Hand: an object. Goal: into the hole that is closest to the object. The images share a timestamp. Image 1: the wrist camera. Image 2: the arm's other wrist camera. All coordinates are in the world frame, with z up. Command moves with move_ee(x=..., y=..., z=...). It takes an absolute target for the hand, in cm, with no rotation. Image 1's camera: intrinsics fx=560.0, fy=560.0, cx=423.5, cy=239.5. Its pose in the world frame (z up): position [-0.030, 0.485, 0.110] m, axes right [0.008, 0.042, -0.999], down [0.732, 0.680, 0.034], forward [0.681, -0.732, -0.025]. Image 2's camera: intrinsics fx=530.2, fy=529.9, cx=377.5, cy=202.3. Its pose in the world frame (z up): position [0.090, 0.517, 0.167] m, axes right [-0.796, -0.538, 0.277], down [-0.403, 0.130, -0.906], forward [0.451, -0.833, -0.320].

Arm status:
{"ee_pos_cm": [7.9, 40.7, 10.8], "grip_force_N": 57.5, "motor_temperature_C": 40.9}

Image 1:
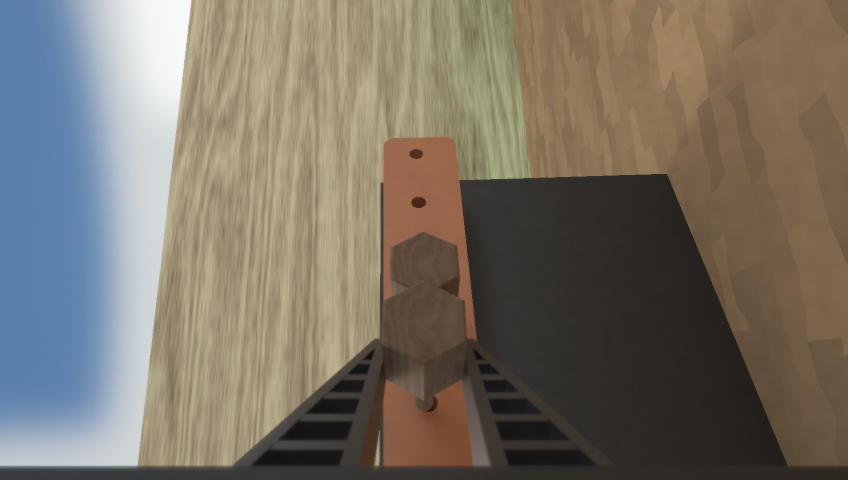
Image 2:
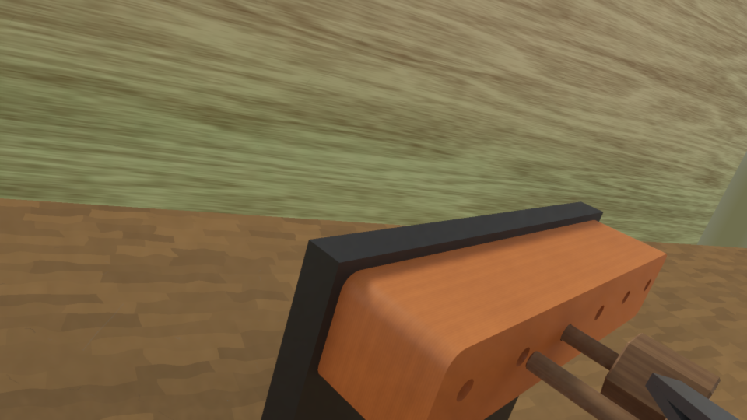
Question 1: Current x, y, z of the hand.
[7.9, 40.7, 10.8]
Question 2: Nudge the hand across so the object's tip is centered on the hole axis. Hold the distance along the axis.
move_ee(x=7.9, y=40.6, z=10.7)
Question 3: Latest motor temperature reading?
40.9 C
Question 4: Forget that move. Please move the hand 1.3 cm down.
move_ee(x=7.9, y=40.7, z=9.5)
